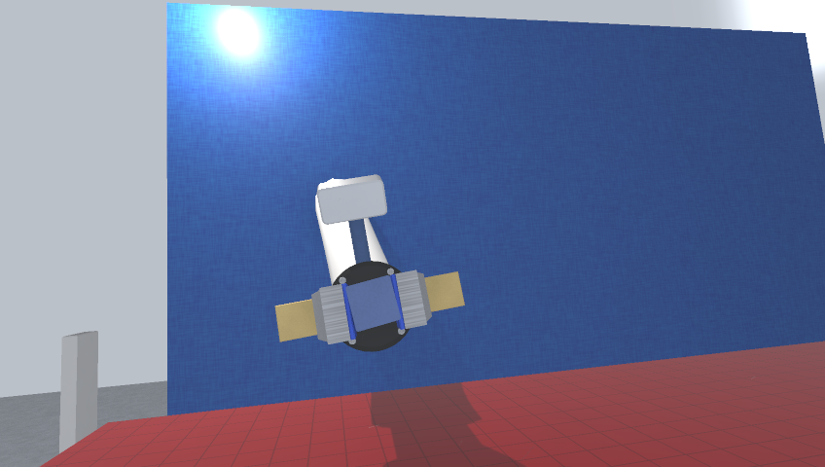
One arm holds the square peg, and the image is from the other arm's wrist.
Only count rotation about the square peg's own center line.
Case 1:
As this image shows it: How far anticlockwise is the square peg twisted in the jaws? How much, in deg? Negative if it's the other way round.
+5

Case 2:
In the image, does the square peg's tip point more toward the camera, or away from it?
Toward

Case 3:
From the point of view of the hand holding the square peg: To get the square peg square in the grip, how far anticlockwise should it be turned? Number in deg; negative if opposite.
+5
